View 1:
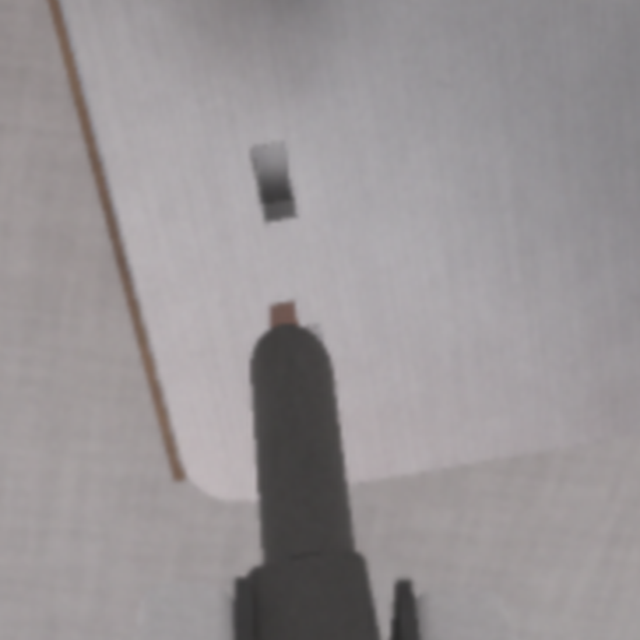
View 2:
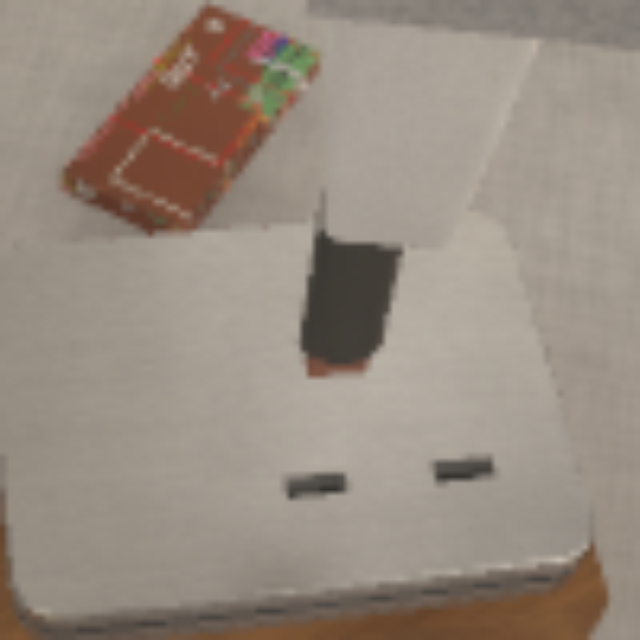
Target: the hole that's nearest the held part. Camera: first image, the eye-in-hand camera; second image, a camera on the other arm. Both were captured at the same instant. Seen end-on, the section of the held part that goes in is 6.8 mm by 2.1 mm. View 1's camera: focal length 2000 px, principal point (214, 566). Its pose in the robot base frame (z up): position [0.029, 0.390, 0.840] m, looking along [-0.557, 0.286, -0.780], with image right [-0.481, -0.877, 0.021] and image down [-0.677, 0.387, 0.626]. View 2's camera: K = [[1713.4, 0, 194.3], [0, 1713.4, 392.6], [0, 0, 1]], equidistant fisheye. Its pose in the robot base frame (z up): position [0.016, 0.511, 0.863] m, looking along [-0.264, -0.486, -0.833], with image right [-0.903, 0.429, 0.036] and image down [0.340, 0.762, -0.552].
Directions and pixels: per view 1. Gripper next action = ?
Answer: It's lined up and straight, so slide it straight in.
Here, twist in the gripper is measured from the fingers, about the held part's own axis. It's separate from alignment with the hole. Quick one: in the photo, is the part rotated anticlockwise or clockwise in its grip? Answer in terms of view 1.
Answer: It's rotated anticlockwise in its grip.
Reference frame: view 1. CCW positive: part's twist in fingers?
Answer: +12°
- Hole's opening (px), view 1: (273, 184)
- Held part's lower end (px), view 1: (288, 336)
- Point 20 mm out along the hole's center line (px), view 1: (284, 302)
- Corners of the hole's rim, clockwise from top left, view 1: (249, 149), (282, 143), (296, 218), (265, 224)
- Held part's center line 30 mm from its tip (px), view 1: (311, 577)
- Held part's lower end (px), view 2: (335, 368)
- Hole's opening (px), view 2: (315, 484)
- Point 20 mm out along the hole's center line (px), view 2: (332, 395)
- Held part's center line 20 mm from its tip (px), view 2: (356, 257)
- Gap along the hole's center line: 25.5 mm
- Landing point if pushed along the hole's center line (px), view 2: (314, 483)
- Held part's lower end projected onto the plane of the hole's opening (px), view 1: (274, 182)
